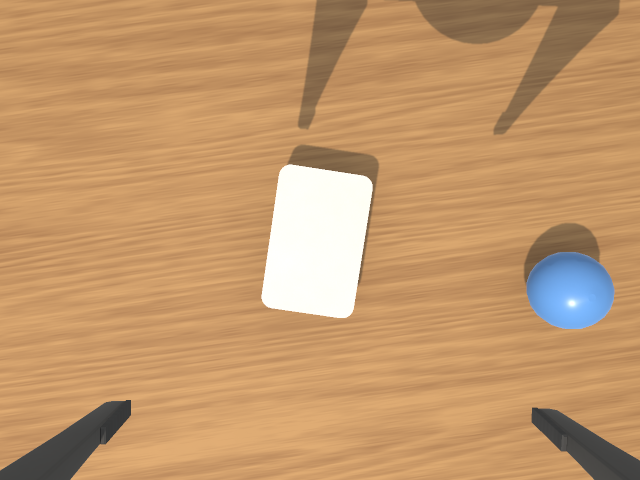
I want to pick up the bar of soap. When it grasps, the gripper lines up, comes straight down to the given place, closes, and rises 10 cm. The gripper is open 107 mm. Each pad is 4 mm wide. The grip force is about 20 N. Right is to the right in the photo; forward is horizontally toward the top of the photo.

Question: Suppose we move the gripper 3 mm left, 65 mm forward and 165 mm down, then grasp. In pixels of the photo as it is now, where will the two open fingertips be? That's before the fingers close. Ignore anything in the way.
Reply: (229, 187) and (403, 191)

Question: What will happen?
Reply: It's held firmly, and lifts cleanly.
